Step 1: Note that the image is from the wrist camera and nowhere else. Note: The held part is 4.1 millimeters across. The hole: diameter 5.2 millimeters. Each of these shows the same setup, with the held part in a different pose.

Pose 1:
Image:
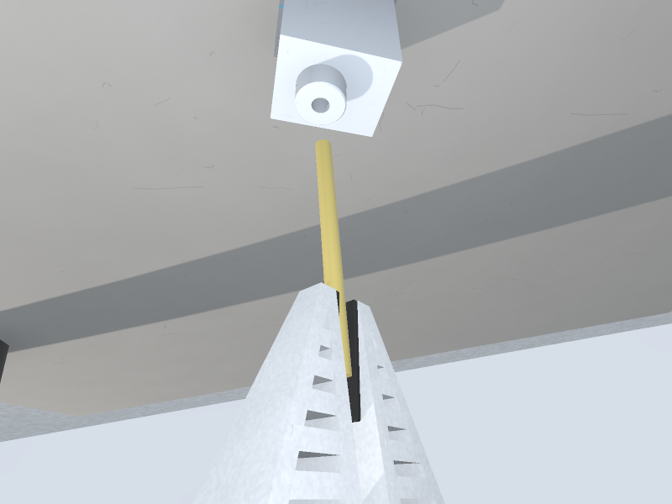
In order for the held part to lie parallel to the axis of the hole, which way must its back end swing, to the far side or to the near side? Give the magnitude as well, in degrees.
1.1° to the near side

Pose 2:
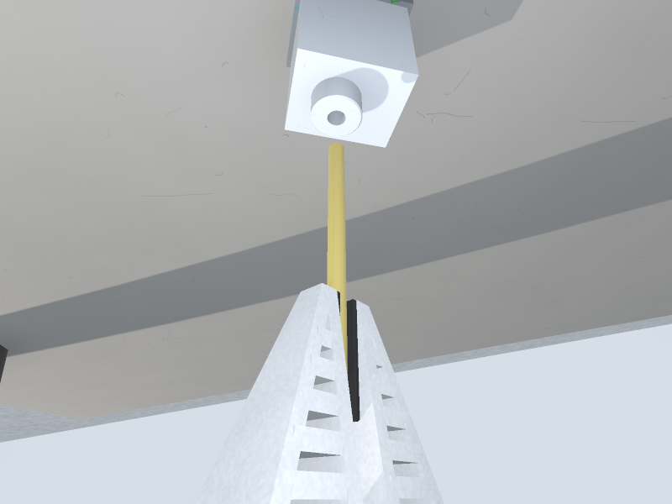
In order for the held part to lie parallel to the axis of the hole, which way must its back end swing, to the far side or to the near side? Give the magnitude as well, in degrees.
0.0°

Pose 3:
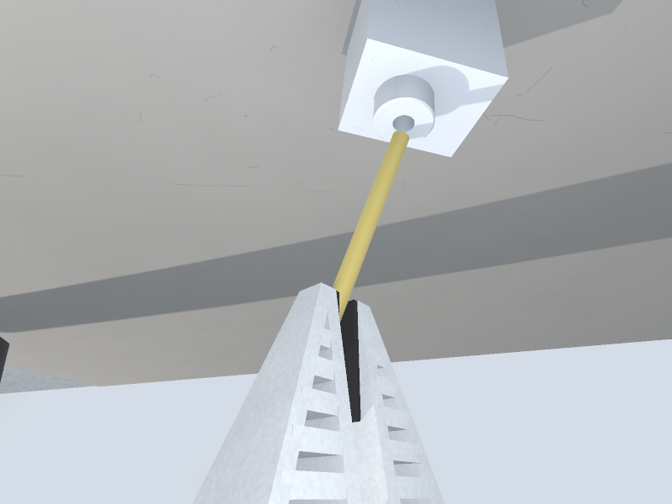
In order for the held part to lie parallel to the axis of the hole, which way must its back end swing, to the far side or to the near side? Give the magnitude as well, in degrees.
6.1° to the near side

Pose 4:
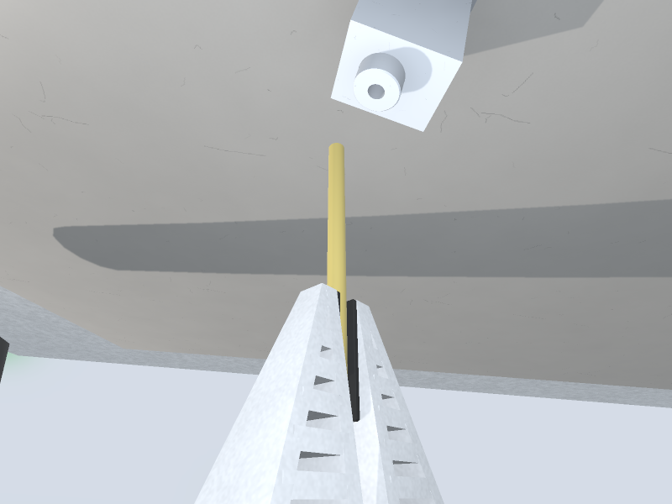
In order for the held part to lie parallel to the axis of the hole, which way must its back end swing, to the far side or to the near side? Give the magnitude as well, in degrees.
3.4° to the far side

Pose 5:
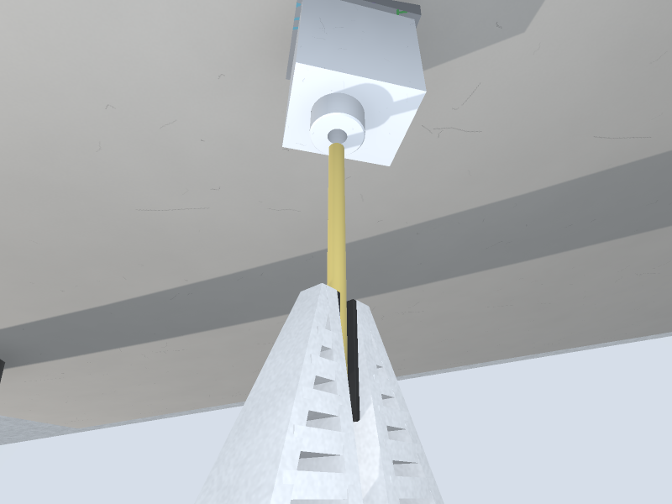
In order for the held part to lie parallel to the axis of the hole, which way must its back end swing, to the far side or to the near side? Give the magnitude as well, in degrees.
0.8° to the near side

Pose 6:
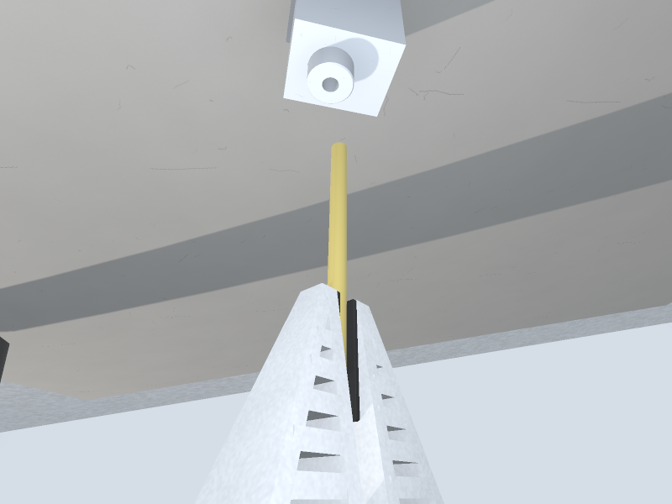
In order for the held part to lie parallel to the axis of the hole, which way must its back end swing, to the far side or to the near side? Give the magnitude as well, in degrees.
0.3° to the far side

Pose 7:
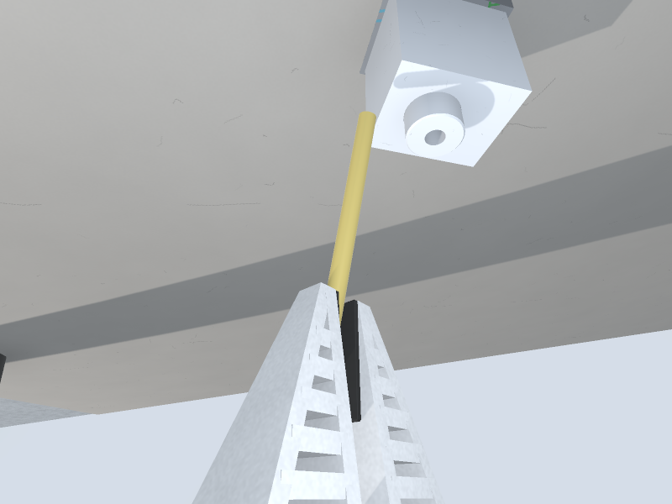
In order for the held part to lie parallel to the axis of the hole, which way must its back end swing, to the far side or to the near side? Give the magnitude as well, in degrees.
13.6° to the near side
